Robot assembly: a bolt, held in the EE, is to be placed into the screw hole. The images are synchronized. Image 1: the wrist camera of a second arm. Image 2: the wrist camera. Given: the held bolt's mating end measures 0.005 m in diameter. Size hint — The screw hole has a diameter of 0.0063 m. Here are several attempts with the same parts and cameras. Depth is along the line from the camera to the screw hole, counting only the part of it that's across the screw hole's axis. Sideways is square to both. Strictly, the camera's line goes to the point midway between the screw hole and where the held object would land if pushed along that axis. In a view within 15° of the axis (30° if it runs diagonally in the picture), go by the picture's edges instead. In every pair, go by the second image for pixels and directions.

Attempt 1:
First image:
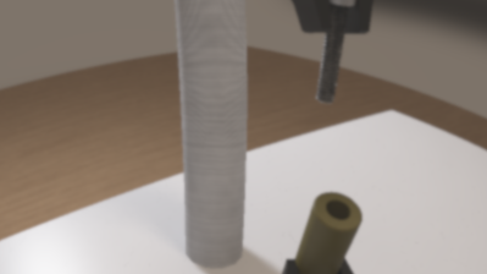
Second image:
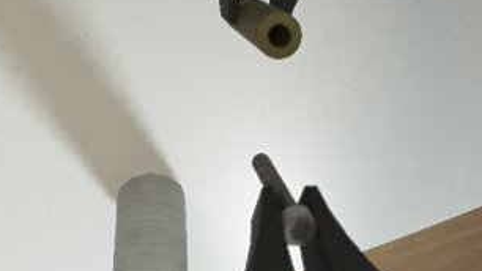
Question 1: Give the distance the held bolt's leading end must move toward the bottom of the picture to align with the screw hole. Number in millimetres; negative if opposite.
-29.7

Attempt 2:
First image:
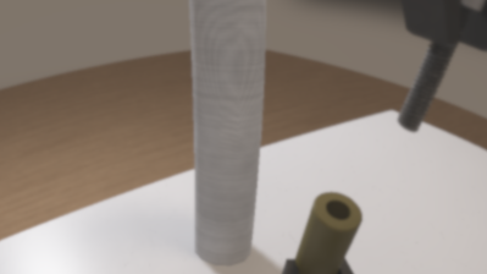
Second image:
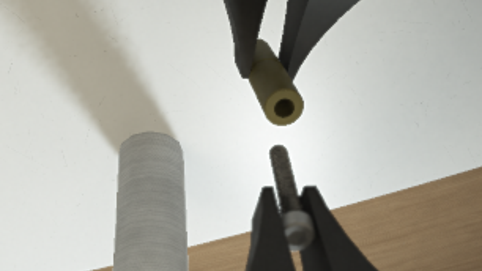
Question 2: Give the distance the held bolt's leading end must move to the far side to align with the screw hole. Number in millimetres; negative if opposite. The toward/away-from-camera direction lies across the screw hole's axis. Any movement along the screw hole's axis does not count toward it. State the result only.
5.4

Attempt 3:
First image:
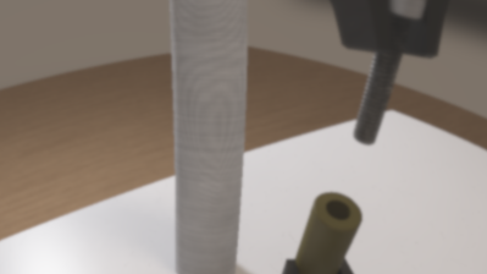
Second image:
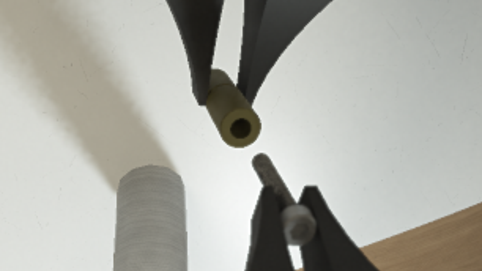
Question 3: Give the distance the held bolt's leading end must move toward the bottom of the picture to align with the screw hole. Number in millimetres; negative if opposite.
0.0

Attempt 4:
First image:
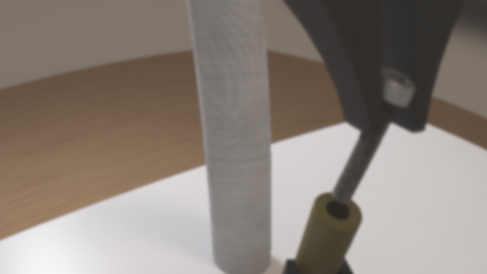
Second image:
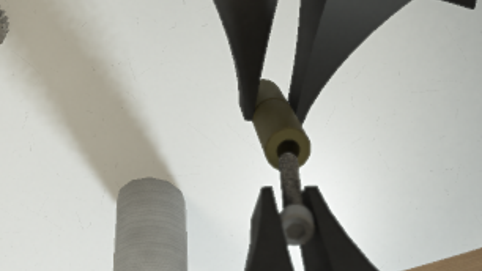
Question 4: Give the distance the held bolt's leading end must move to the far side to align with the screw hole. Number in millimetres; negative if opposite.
-1.1
